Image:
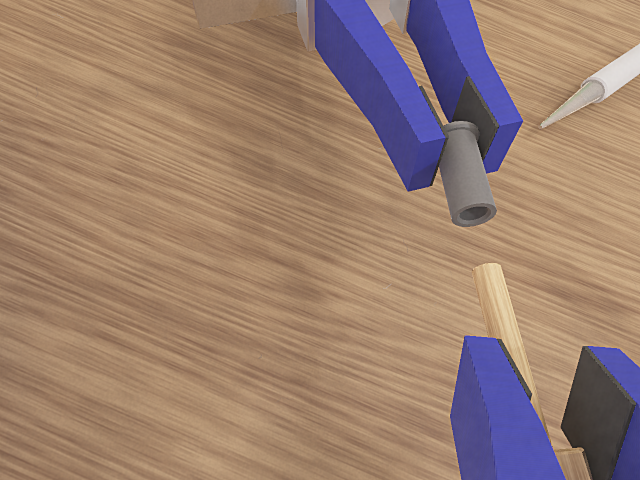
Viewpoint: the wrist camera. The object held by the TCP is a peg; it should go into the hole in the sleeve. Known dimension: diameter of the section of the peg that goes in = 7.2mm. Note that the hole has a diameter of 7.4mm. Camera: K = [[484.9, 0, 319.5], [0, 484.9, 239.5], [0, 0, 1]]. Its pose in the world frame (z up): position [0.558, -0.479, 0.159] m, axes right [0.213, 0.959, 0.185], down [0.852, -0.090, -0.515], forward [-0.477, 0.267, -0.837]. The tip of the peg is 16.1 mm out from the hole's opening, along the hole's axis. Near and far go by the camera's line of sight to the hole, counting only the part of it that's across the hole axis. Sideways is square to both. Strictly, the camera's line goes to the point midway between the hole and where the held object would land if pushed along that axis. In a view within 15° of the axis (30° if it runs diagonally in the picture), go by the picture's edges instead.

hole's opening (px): (473, 215)
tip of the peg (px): (485, 267)
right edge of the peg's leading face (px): (498, 264)
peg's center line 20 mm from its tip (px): (507, 346)
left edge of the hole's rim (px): (460, 219)
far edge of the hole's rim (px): (475, 221)
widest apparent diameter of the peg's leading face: 26 px
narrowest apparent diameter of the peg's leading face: 7 px
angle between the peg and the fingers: 48°
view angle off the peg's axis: 73°
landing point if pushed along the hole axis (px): (471, 213)

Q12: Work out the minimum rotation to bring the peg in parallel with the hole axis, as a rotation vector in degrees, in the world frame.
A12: [-1, -5, -4]

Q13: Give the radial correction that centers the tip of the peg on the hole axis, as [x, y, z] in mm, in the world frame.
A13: [0.2, 1.2, -1.0]

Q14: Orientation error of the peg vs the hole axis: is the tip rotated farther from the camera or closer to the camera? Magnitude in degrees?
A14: closer, 6°

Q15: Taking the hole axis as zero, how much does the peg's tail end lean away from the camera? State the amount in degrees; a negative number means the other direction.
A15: +6

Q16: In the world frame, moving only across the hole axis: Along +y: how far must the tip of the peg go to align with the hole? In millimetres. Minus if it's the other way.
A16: +1.2

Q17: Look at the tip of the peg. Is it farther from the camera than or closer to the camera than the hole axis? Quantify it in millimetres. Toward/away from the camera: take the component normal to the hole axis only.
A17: closer, 1.5 mm

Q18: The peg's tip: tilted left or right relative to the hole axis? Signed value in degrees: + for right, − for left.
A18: 0

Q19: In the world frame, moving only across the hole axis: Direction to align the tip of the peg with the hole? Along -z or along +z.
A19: -z

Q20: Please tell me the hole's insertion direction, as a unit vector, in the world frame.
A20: [-0.99, 0.14, 0.02]
